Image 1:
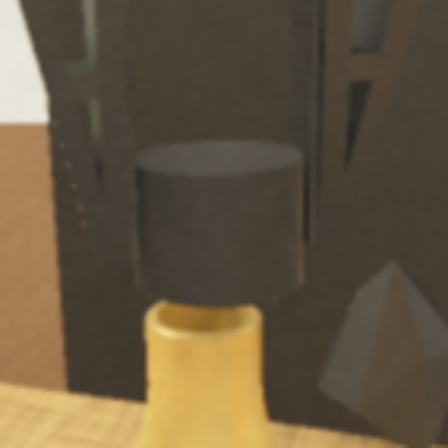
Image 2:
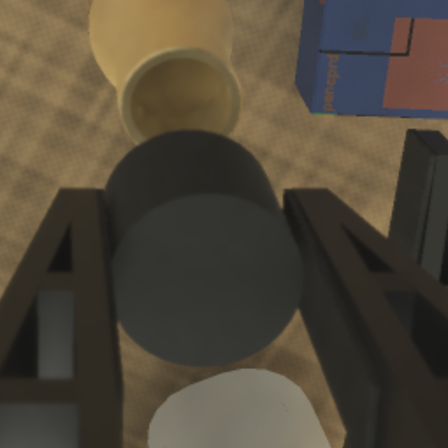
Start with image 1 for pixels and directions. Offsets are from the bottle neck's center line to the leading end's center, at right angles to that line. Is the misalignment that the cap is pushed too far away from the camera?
No

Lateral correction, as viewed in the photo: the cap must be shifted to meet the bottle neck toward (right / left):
Left

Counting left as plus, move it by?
2.2 mm

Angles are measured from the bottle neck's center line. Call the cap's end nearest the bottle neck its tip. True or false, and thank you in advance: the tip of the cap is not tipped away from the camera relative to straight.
True
